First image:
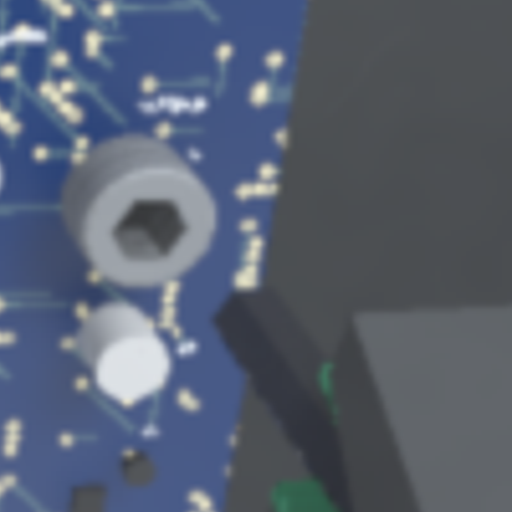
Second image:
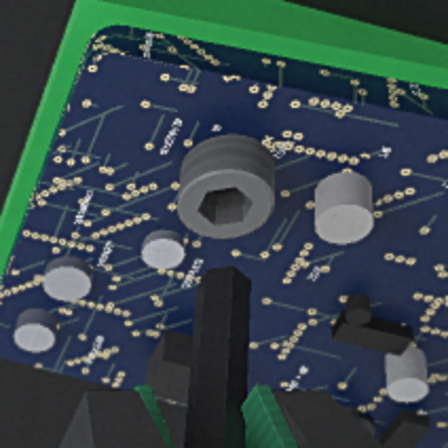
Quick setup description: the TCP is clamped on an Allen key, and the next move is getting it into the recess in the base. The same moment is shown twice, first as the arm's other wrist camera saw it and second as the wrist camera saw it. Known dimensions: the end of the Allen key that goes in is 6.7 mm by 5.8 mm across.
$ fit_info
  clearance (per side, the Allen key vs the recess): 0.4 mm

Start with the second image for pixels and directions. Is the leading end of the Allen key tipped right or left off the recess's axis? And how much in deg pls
0°

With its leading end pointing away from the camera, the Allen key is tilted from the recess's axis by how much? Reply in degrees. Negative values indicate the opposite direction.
-1

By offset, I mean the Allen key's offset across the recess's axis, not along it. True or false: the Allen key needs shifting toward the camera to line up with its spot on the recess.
False

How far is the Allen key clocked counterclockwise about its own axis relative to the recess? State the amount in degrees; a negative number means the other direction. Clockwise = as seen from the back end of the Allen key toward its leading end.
1
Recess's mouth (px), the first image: (149, 230)
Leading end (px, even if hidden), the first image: (247, 315)
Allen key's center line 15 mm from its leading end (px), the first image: (305, 396)
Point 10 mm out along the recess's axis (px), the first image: (180, 273)
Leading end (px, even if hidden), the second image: (223, 281)
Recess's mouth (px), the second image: (224, 206)
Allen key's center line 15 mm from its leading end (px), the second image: (219, 359)
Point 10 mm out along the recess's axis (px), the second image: (222, 249)
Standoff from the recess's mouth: 20 mm
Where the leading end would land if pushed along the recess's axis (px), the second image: (228, 190)
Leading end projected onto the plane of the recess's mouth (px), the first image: (179, 223)
